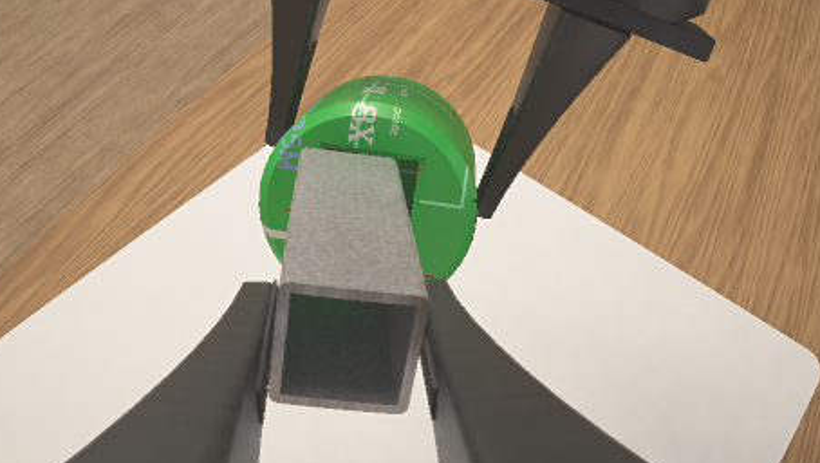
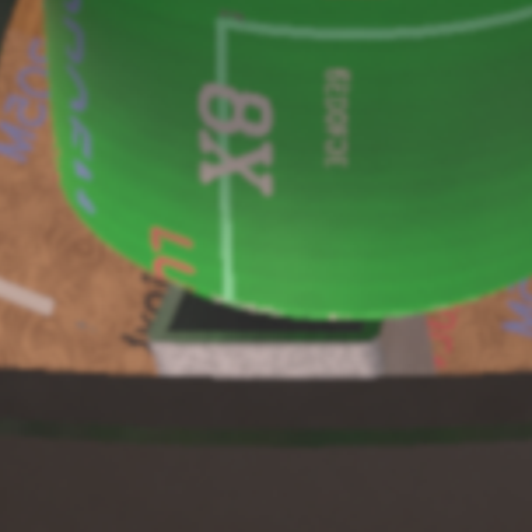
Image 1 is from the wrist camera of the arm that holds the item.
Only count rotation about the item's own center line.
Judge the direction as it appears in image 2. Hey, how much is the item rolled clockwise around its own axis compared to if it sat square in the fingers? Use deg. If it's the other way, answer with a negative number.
-8

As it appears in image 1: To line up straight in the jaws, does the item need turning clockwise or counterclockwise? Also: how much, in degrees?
8 degrees counterclockwise

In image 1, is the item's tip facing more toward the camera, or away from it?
Away
